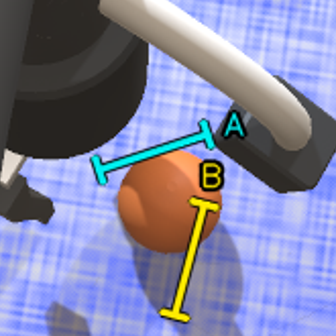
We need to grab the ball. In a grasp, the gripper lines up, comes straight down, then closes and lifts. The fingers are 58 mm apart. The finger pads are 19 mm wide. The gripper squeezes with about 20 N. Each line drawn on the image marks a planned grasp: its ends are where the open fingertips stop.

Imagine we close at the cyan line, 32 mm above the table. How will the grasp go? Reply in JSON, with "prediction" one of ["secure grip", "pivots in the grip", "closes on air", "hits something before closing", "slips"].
{"prediction": "slips"}
